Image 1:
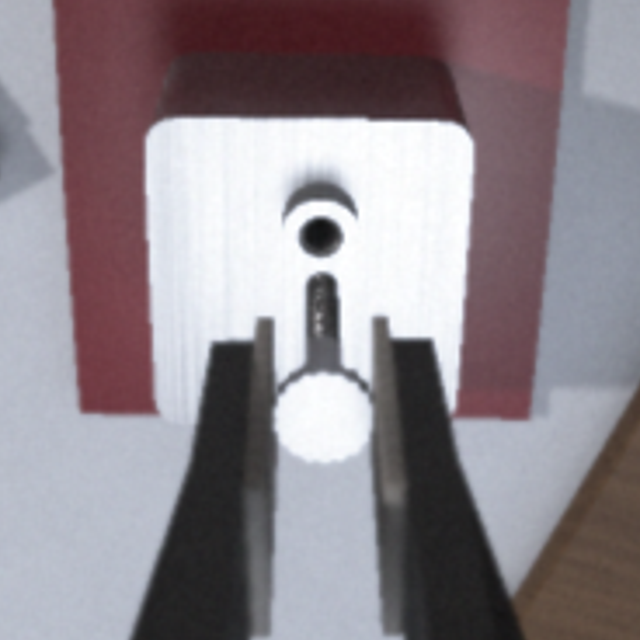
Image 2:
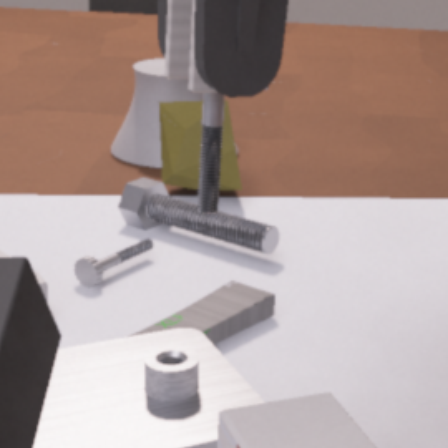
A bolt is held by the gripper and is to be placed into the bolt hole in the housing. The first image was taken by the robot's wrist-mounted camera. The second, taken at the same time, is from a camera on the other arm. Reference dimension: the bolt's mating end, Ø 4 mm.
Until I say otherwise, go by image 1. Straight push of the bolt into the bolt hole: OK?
Not yet. Swing the bolt's tail end 2.1 degrees farther from the camera, pivoting on its tip. Shift the bolt 7 mm farther from the camera. Then slide it straight in.
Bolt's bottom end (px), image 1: (322, 286)
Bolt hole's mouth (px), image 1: (320, 237)
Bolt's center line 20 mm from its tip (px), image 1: (323, 367)
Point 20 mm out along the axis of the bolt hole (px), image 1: (321, 304)
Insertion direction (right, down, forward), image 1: [0.00, -0.54, 0.84]
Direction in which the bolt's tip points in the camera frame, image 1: [0.00, -0.51, 0.86]
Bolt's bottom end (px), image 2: (207, 210)
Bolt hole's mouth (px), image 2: (171, 357)
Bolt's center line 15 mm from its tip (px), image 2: (212, 131)
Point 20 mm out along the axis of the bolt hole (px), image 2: (172, 260)
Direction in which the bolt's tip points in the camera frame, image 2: [-0.09, 0.95, 0.29]
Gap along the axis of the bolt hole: 29 mm
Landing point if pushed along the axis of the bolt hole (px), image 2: (205, 351)
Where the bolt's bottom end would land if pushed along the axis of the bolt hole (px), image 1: (320, 189)
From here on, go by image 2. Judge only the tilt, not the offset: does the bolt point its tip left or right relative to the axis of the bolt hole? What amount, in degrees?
2.0 degrees left
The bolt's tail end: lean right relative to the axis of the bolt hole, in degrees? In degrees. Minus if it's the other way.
2.0
